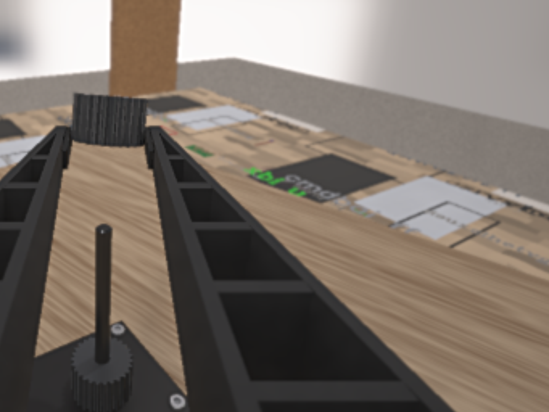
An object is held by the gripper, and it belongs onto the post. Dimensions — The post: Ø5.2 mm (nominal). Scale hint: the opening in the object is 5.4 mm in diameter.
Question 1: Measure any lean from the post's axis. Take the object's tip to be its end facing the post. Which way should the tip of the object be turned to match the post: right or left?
Right

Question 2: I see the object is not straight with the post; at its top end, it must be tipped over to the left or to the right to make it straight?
It must be tipped to the left.

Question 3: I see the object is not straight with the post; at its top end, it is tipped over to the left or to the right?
It is tipped to the right.

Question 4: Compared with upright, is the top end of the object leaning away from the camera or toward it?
away

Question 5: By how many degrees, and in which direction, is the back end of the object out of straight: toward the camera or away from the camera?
15°, away from the camera

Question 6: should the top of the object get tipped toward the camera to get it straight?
yes

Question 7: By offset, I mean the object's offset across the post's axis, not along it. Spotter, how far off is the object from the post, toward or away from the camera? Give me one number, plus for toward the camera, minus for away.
-2.3 mm
